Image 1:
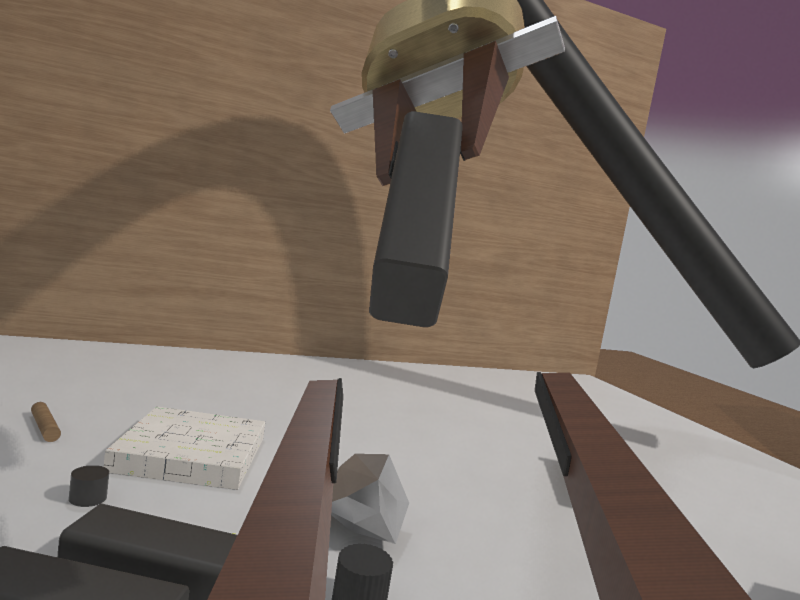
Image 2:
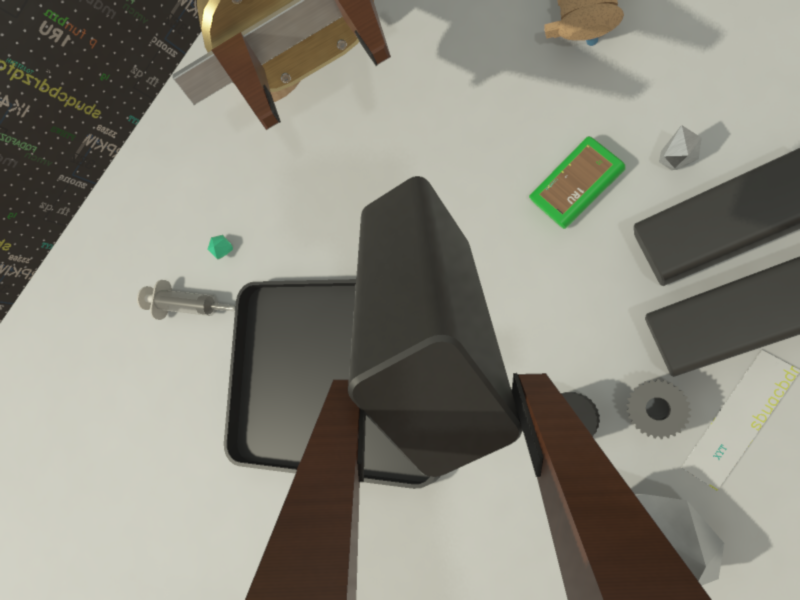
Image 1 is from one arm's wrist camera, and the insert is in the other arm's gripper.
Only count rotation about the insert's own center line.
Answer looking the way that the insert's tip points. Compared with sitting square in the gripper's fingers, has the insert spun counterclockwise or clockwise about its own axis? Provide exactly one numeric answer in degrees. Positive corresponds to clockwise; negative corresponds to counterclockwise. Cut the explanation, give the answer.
-32

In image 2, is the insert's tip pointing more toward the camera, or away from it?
Away

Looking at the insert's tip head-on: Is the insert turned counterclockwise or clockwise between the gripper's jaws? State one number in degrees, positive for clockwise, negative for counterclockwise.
32

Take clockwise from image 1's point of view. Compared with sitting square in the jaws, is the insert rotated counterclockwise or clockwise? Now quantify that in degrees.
Clockwise, 32 deg

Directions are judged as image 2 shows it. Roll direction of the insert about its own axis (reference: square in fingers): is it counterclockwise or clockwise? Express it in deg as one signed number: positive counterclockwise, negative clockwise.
32
